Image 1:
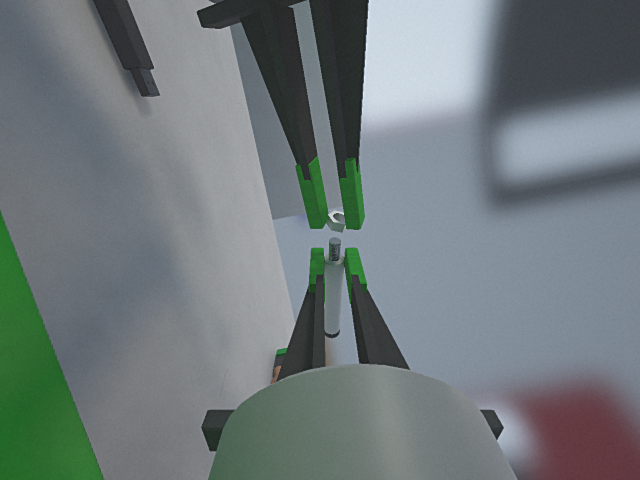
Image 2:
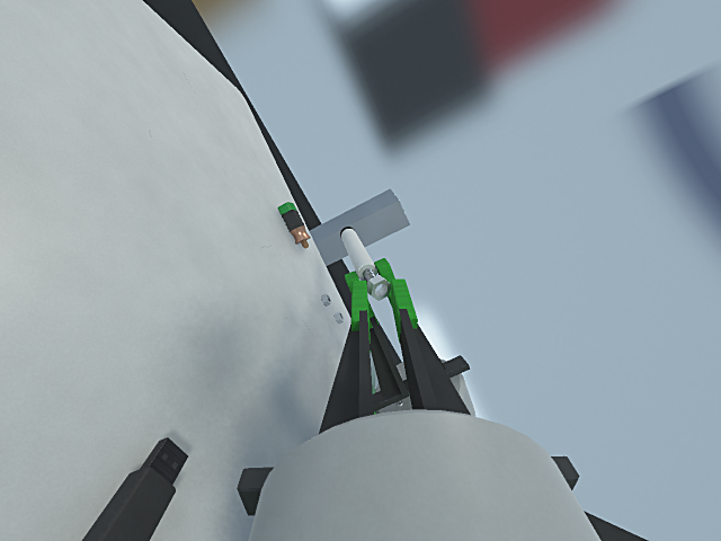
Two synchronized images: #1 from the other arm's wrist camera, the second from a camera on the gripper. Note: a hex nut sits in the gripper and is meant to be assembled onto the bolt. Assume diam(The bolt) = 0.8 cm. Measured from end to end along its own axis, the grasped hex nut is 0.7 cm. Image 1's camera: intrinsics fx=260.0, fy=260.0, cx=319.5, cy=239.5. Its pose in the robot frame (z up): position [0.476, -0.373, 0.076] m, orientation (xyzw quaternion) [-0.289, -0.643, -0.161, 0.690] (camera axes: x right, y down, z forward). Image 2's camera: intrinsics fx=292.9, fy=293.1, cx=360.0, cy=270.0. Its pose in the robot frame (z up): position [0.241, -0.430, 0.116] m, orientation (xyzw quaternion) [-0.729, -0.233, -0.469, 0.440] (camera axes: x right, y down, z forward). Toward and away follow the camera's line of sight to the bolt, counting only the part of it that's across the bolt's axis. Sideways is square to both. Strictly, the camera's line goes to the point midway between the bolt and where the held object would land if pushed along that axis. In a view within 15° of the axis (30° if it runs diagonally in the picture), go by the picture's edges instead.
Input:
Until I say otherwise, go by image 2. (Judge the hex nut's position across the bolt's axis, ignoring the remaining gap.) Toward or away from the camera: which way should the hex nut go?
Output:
Away from the camera

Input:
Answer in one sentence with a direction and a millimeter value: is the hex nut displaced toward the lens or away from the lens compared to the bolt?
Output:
It is displaced 3.3 mm toward the lens.

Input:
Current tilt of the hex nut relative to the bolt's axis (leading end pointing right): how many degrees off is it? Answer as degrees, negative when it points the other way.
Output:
-11.7

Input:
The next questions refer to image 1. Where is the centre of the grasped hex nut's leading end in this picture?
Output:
(336, 225)

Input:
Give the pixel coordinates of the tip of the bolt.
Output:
(335, 240)

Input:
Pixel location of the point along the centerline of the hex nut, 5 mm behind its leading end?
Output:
(338, 219)

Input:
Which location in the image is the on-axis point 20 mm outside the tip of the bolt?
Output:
(336, 213)

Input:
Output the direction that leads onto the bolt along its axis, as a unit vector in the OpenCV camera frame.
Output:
[0.00, 0.80, 0.60]

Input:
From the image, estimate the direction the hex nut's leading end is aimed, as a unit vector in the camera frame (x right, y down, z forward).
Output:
[-0.21, 0.74, 0.64]

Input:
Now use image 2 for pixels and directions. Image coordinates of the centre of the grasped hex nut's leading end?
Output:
(376, 285)

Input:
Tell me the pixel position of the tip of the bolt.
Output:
(372, 283)

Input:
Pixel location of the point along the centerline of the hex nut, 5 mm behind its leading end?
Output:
(380, 289)

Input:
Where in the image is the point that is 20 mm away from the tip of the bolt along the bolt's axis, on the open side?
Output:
(380, 299)

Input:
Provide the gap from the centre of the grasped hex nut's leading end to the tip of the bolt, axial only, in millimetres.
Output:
9.2

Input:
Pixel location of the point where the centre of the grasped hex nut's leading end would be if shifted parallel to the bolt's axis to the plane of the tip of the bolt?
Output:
(372, 278)

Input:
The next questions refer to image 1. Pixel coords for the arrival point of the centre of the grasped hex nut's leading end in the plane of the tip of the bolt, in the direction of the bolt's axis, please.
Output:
(336, 237)
